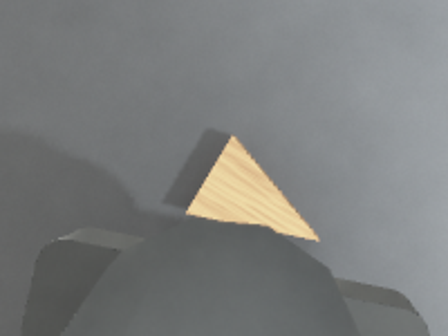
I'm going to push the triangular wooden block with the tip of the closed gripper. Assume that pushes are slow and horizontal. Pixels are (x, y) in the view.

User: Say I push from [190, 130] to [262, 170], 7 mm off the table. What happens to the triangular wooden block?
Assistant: It slides, and turns clockwise by about 45° (seen from above).
